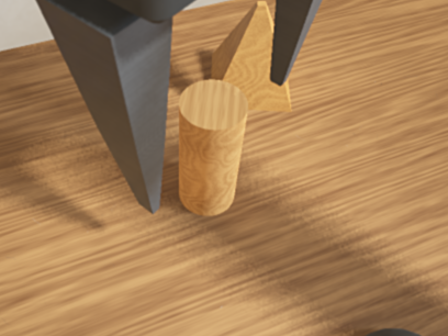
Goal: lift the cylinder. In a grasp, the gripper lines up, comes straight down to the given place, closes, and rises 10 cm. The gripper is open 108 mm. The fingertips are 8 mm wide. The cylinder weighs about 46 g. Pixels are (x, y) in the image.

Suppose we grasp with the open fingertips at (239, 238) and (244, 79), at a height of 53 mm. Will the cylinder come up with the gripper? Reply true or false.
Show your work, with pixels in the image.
Way in: clear.
The fingers overlap it by 28 mm from their tips.
They meet a corner or a slope.
That's too steep for friction to hold.
Answer: false
